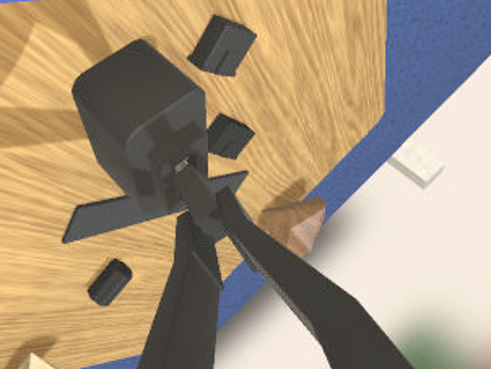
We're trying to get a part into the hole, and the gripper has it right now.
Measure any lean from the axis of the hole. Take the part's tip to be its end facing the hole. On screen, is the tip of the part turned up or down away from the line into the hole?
up
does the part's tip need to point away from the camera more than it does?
no
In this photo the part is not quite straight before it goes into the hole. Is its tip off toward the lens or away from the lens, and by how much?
Away from the lens, 4°
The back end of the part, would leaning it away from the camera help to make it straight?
Yes
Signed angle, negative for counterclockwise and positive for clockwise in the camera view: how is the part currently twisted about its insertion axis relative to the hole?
-22°
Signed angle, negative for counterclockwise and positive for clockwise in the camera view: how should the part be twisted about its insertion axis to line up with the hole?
22°
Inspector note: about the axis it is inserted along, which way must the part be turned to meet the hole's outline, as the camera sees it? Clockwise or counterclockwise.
clockwise
